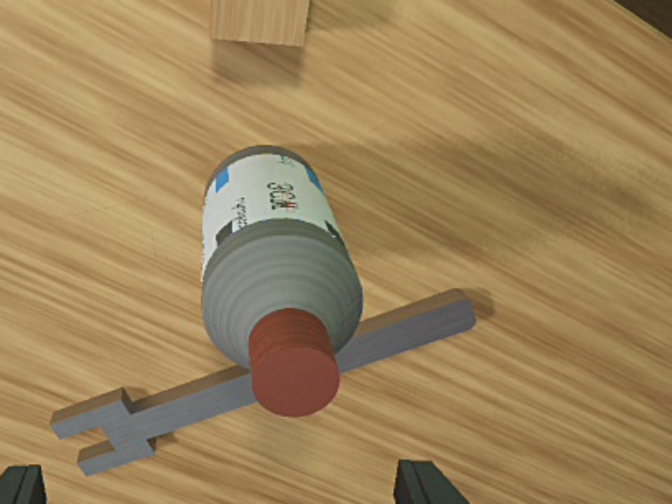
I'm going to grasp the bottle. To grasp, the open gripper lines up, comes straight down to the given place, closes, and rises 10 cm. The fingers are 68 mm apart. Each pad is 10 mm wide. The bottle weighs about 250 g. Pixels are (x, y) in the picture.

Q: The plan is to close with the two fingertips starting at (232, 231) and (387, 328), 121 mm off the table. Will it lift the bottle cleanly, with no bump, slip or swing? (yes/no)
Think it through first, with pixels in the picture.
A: Way in: clear.
The fingers overlap it by 5 mm from their tips.
They meet a corner or a slope.
That's too steep for friction to hold.
Answer: no
